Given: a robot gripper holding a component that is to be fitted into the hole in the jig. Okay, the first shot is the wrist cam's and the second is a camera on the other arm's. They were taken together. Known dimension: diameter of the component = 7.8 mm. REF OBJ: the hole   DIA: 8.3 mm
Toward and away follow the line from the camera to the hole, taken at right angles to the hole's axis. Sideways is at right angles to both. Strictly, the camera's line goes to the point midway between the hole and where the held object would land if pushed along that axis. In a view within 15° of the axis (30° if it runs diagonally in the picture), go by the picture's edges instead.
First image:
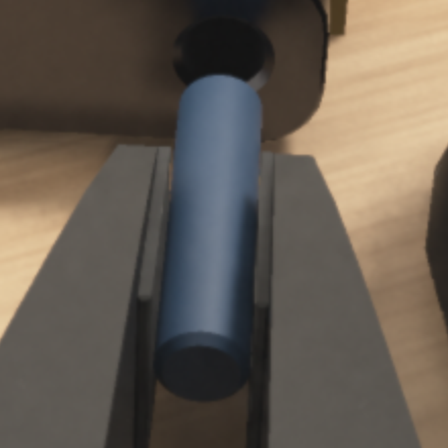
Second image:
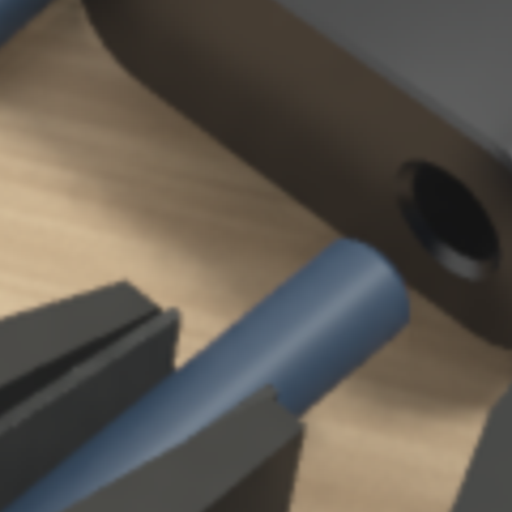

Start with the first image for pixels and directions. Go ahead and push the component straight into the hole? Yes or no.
Yes. It's lined up and straight, so guide it straight in.
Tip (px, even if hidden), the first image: [220, 104]
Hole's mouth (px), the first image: [223, 58]
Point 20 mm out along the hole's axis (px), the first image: [213, 187]
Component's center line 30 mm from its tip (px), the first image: [205, 322]
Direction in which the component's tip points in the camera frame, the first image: [0.05, -0.60, 0.80]
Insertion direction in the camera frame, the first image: [0.05, -0.60, 0.80]
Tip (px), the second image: [375, 279]
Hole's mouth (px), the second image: [446, 219]
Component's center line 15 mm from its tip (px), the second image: [224, 405]
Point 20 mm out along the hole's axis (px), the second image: [251, 382]
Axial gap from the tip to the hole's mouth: 8 mm
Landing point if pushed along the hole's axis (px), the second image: [447, 219]
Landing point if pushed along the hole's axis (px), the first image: [224, 57]
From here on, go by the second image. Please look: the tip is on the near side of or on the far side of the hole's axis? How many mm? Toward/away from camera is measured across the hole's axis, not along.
0 mm
